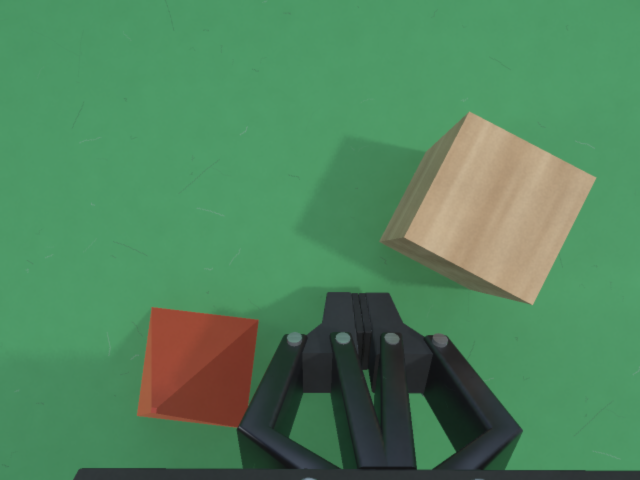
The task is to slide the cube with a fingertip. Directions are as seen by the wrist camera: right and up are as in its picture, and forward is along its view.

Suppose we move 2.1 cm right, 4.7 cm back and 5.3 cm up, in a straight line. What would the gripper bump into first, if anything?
The cube

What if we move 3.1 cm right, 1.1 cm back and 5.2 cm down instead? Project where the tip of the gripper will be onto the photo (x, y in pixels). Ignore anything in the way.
(446, 460)
